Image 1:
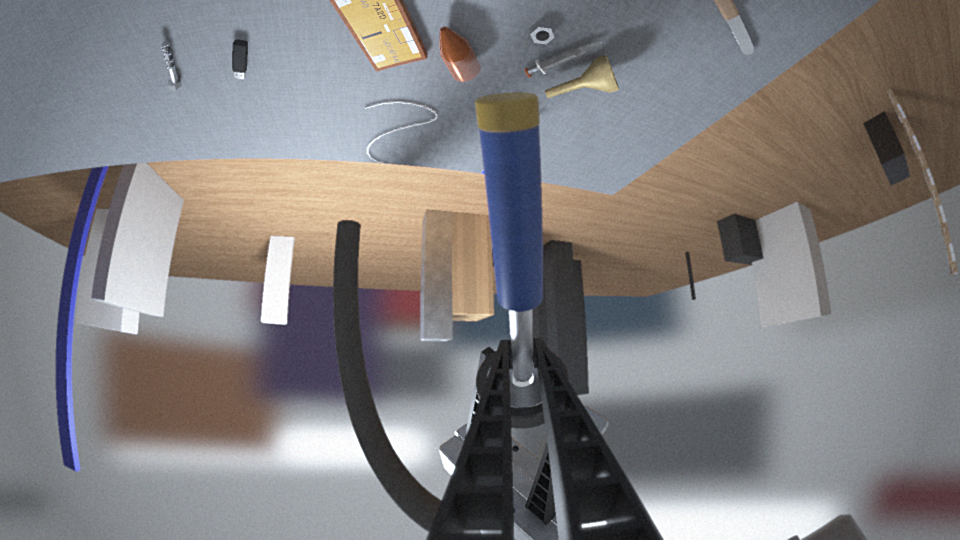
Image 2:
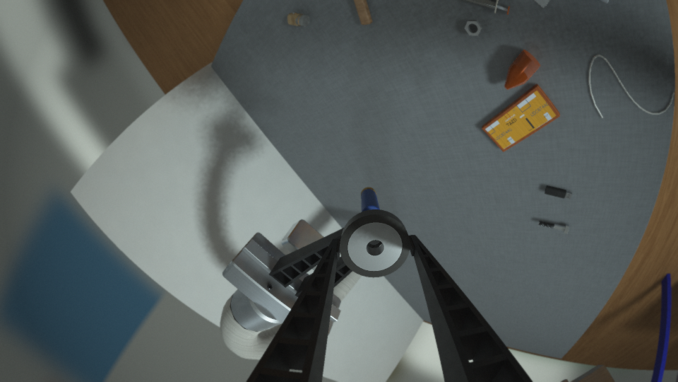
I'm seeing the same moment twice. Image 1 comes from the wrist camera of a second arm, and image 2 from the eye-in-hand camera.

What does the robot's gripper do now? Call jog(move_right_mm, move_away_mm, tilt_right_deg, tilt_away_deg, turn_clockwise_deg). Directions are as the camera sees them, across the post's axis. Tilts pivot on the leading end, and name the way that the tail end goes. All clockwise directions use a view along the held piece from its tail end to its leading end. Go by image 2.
jog(0.0, -0.6, 0, 0, 0)
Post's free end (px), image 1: (523, 374)
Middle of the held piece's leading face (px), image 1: (522, 377)
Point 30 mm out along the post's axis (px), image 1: (523, 408)
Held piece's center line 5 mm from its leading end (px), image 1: (522, 383)
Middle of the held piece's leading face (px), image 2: (374, 240)
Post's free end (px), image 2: (374, 238)
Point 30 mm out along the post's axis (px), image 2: (376, 262)
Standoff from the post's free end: 2 mm
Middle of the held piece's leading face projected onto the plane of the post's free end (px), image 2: (374, 239)
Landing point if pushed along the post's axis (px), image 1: (522, 374)

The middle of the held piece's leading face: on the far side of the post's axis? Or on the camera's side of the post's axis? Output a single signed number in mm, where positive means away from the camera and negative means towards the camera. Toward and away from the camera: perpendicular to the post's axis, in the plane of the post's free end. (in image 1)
0
